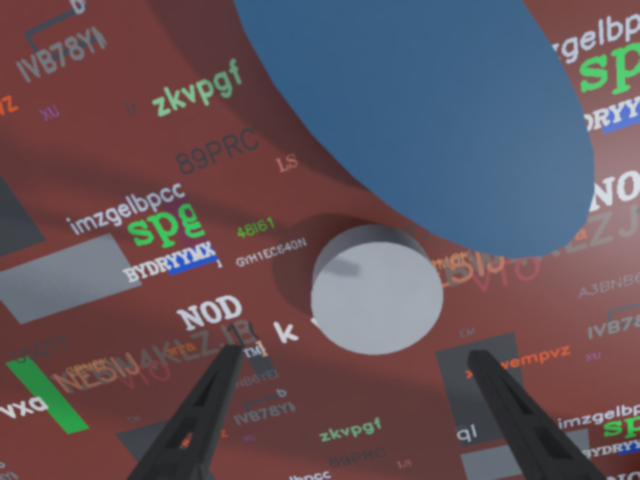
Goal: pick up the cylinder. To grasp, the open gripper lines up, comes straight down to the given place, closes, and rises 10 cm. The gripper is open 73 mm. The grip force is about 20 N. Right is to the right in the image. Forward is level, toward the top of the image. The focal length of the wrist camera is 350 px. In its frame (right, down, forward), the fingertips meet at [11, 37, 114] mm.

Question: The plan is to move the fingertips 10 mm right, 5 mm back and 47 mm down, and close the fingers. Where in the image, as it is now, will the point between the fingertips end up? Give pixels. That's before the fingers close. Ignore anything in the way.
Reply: [370, 292]

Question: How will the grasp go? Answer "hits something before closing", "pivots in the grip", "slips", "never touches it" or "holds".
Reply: holds

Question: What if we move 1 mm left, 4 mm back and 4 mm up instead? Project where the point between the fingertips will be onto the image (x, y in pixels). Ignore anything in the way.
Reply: [353, 374]

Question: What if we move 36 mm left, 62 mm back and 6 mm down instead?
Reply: [261, 462]

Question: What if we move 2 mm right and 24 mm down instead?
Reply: [355, 311]

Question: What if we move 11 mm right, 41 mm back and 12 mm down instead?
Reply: [375, 414]

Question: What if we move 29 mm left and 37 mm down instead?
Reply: [279, 293]

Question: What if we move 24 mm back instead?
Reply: [352, 407]

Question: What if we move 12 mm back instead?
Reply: [353, 381]
